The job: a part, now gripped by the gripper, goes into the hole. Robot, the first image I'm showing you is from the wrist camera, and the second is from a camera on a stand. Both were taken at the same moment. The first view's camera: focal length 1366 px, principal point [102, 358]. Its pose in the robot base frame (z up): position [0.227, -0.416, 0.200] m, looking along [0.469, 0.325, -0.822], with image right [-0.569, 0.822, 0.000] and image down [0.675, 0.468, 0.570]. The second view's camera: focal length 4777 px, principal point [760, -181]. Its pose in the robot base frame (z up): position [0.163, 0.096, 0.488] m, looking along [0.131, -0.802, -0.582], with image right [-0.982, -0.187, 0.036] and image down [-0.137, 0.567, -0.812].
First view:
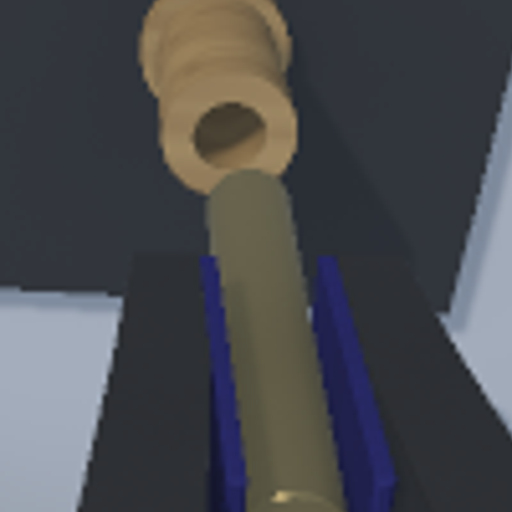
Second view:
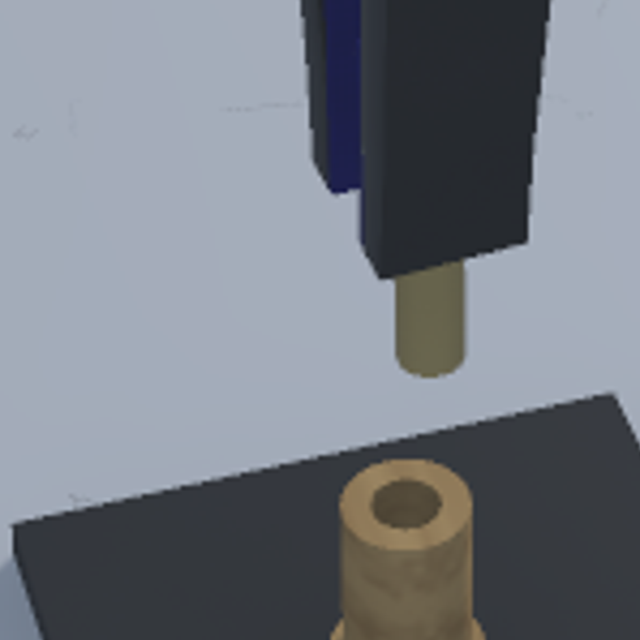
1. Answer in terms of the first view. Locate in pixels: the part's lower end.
[247, 205]
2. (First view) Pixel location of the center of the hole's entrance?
[229, 136]
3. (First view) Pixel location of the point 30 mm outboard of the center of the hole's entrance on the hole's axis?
[250, 253]
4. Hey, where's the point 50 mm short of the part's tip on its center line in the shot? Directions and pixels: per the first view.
[286, 494]
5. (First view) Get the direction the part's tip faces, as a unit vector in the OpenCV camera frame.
[0.02, -0.57, 0.82]
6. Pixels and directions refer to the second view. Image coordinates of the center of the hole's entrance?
[405, 504]
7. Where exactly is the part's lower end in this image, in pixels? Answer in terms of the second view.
[430, 354]
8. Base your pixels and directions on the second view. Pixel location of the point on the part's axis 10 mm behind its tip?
[429, 296]
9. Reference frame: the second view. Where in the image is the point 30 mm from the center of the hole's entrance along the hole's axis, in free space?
[404, 337]
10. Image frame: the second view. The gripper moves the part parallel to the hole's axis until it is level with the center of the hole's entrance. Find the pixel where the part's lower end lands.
[431, 496]
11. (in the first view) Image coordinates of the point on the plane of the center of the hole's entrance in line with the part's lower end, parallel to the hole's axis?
[230, 110]
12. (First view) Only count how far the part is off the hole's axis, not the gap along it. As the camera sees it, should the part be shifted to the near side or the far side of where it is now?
the far side
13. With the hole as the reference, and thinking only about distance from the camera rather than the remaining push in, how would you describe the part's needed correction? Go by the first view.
Further from the camera
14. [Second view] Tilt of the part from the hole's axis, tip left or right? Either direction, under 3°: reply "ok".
ok
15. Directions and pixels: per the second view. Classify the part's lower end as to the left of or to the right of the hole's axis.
Right
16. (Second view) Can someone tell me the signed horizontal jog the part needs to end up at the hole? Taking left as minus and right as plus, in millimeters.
-3.5 mm
